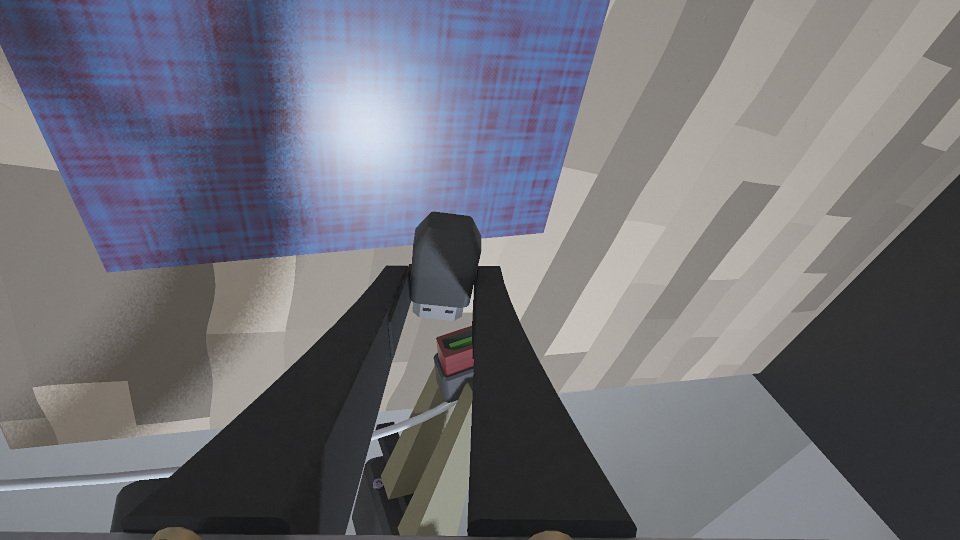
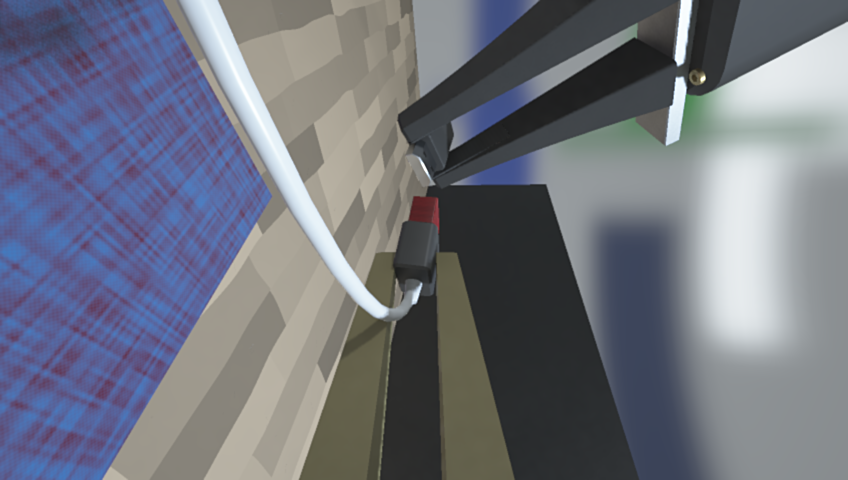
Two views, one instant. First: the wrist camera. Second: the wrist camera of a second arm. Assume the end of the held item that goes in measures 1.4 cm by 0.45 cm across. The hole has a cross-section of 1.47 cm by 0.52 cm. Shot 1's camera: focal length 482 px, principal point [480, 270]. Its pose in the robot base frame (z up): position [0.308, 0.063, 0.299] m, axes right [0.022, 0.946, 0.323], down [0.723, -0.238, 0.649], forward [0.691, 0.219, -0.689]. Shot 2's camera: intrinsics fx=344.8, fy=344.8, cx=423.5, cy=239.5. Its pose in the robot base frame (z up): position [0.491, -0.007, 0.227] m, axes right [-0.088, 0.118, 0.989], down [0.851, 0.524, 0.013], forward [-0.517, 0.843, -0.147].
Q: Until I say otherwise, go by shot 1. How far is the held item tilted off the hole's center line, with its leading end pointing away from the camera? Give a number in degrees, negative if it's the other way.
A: 1
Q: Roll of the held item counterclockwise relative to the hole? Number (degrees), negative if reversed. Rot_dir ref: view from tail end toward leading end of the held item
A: -22
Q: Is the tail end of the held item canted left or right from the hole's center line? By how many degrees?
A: Right, 9°
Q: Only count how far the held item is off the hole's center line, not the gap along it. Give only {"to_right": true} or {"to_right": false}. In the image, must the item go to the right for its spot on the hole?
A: {"to_right": true}
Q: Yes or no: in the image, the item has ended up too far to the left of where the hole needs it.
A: Yes
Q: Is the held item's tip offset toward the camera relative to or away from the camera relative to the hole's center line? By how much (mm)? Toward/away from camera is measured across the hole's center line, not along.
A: Away, 1.5 mm
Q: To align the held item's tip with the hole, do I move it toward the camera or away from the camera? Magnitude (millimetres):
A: Toward, 1.5 mm
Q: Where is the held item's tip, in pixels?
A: [437, 313]
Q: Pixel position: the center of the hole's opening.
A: [467, 338]
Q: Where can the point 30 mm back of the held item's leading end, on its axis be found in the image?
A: [448, 238]
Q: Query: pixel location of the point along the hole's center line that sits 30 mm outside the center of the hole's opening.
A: [464, 271]
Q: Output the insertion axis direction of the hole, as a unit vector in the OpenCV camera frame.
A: [0.00, 0.68, 0.74]
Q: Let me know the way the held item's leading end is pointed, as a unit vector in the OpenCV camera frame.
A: [-0.15, 0.66, 0.73]
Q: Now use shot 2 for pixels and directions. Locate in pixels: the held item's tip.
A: [419, 171]
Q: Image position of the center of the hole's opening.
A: [426, 212]
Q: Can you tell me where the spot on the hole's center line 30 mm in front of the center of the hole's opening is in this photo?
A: [439, 148]
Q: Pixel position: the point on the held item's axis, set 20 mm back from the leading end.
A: [432, 136]
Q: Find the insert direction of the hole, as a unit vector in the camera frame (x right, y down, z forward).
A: [-0.16, 0.85, -0.51]
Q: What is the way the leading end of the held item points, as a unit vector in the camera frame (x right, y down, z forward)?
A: [-0.23, 0.76, -0.61]
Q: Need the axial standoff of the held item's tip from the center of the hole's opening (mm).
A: 11.5 mm
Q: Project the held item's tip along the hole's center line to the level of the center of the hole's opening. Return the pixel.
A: [413, 198]
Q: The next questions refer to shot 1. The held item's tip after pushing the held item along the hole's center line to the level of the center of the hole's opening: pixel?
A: [439, 336]
